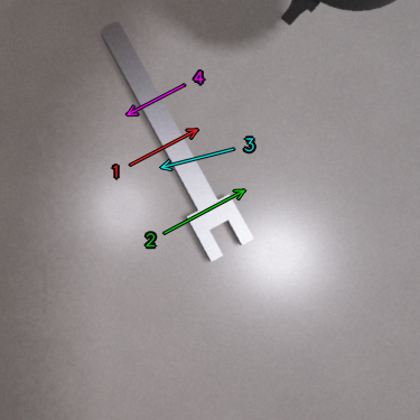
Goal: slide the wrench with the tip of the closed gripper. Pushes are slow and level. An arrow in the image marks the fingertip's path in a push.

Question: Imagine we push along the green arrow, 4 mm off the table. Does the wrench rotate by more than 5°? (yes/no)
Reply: yes
